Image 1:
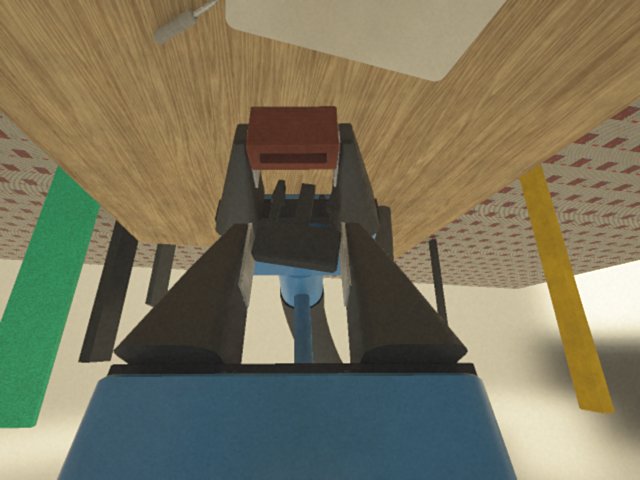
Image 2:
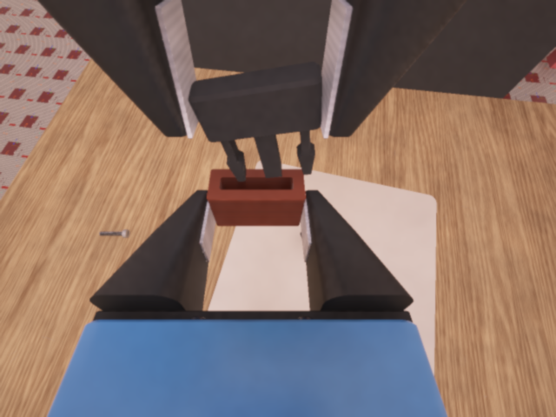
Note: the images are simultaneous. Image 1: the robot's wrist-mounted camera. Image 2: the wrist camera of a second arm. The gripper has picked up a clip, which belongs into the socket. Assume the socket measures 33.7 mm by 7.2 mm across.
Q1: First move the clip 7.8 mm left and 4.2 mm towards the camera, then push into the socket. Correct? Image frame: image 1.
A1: Not yet. Swing the clip's tail end 10° right, pivoting on its leading end. Then make that move, and slide it straight in.
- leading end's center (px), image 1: [308, 187]
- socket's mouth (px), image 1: [293, 158]
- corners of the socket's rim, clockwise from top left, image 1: [257, 153], [327, 153], [327, 163], [260, 163]
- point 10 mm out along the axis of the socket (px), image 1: [292, 174]
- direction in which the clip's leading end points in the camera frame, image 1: [0.16, -0.88, 0.45]
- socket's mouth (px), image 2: [256, 183]
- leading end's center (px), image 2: [273, 171]
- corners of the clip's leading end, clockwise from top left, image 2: [238, 169], [310, 161], [311, 174], [237, 181]
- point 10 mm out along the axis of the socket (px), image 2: [255, 169]
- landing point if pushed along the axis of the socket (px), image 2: [273, 191]
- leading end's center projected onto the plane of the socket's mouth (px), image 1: [308, 164]
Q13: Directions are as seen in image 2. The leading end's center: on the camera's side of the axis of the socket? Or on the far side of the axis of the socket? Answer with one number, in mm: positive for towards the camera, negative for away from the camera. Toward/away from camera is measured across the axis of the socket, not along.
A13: 4.6
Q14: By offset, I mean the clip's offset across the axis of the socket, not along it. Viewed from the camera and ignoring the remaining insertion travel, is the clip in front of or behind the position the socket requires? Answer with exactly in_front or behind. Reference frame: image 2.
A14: in_front
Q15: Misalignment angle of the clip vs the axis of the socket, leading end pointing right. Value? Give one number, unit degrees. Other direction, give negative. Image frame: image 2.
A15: 10
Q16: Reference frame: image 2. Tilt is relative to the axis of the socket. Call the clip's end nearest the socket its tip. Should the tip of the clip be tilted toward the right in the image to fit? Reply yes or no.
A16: no
